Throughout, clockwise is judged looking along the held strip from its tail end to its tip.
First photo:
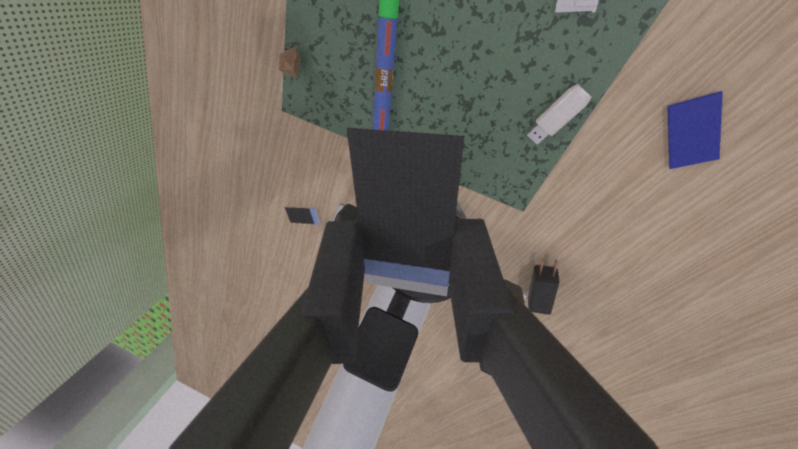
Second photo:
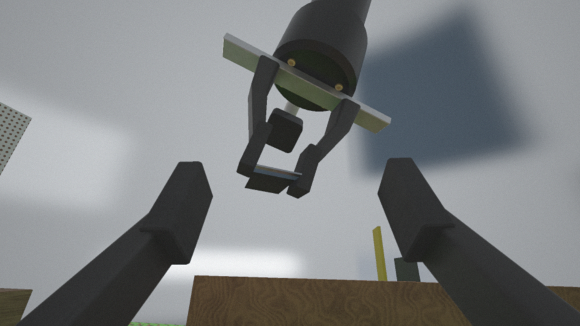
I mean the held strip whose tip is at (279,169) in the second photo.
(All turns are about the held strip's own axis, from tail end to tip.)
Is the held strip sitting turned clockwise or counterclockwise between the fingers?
Clockwise

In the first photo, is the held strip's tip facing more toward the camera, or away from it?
Away
